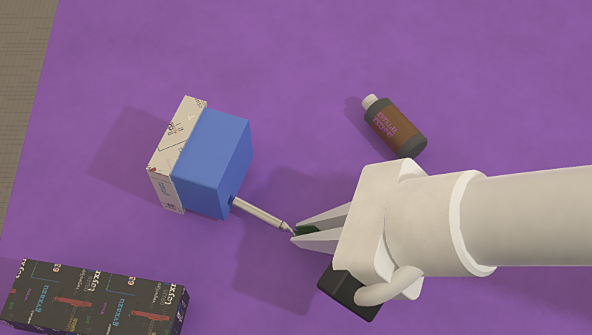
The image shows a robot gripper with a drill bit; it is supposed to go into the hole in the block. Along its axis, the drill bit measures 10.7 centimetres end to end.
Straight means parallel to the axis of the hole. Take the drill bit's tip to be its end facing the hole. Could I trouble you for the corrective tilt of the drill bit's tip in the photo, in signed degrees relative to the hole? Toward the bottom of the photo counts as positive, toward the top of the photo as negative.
+10°

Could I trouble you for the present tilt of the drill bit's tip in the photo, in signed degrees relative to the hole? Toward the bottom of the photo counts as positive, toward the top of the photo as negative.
-10°

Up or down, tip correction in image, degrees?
Down 10°
